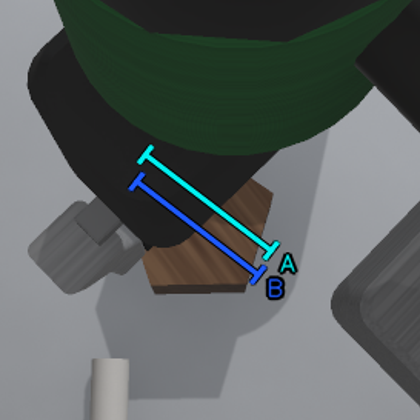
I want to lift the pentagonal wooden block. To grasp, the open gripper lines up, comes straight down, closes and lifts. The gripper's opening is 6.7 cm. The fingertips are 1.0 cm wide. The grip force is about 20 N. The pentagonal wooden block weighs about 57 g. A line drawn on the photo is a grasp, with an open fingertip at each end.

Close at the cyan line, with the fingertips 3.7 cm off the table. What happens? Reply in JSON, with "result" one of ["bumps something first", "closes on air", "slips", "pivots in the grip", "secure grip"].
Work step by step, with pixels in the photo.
Open fingertips: (145, 154) and (271, 250)
Way in: clear.
Between the pads: nothing. They close 0.3 cm short of it.
Answer: {"result": "closes on air"}
